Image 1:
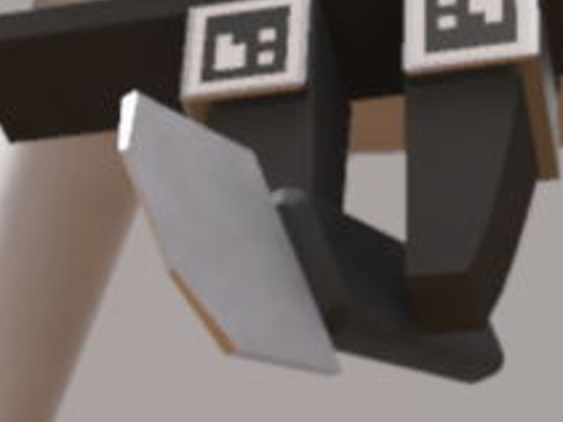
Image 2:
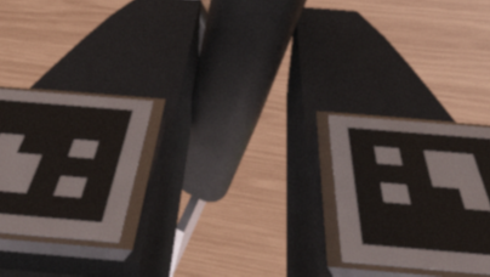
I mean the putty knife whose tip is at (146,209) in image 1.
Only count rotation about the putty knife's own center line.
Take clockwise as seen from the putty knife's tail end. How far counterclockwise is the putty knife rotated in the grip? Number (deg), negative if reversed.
-19.1
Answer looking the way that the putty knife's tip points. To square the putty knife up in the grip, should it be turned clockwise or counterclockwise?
counterclockwise
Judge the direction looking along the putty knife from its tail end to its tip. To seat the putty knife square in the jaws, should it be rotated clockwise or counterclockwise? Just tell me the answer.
counterclockwise
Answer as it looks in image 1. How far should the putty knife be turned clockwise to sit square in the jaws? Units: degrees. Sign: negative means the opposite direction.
19.1
